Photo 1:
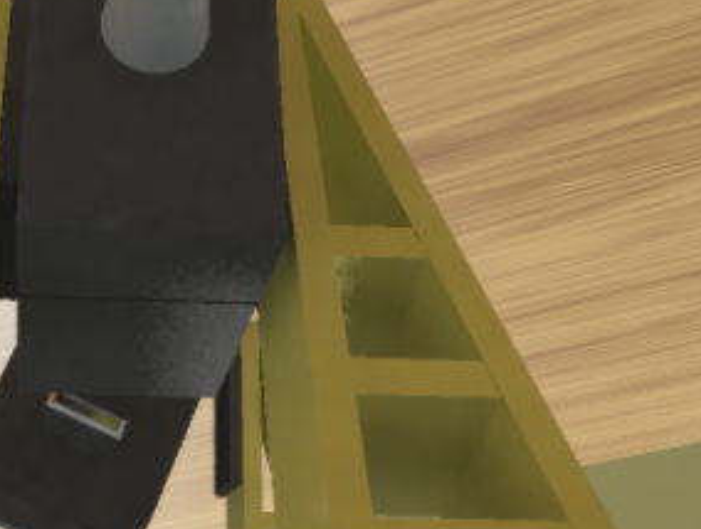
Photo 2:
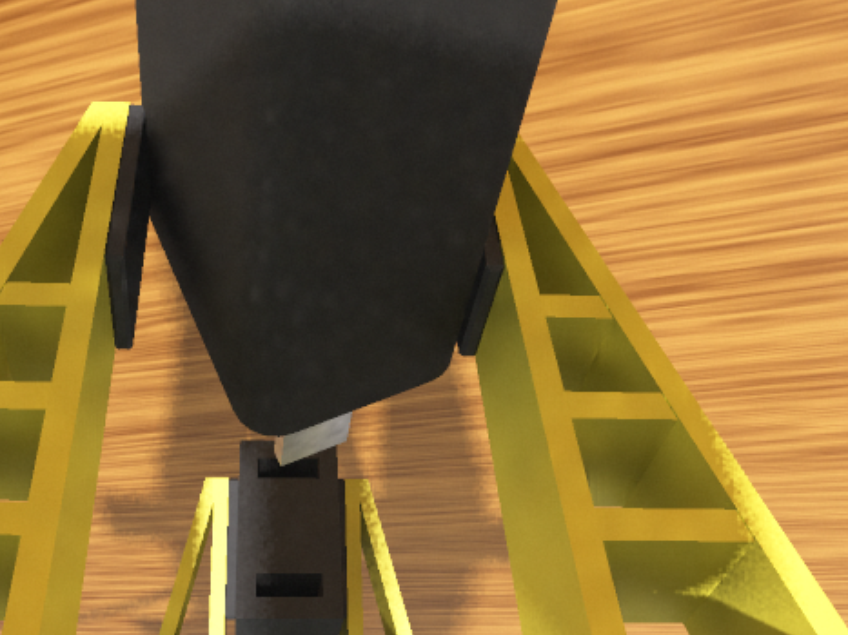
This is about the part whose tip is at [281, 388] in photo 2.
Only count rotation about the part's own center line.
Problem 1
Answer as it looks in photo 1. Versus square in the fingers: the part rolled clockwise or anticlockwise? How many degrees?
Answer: 23° clockwise
